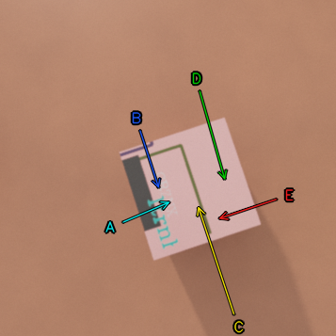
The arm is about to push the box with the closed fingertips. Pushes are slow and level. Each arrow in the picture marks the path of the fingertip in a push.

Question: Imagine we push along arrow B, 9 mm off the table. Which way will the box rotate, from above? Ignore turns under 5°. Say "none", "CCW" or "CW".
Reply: CCW
